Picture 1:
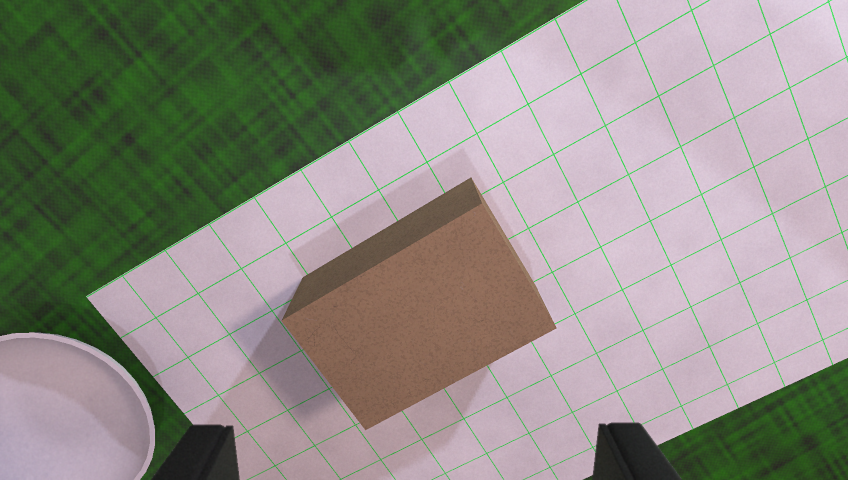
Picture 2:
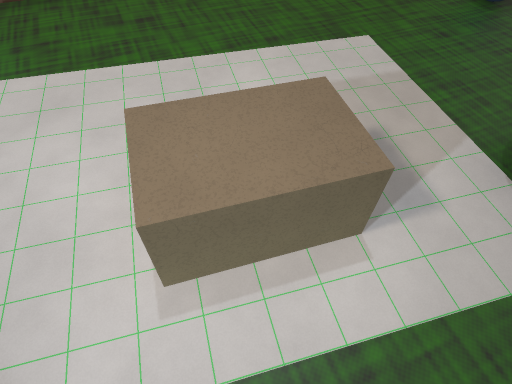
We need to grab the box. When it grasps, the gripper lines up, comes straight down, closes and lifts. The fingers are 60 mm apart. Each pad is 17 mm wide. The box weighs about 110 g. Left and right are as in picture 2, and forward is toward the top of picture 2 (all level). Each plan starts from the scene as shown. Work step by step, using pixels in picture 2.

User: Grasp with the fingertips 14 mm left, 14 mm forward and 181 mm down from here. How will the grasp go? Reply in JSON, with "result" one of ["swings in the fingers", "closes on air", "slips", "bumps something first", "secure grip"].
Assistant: Open fingertips: (114, 208) and (251, 241)
Their height above the table: 47 mm
Way in: clear.
The fingers overlap it by 8 mm from their tips.
They meet a corner or a slope.
That's too steep for friction to hold.
Answer: {"result": "slips"}

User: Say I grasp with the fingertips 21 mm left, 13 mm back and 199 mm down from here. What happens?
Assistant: Open fingertips: (92, 288) and (232, 327)
Their height above the table: 29 mm
Way in: clear.
Between the pads: nothing. They close 10 mm to the side of it.
Answer: The fingers miss it, and close on air.
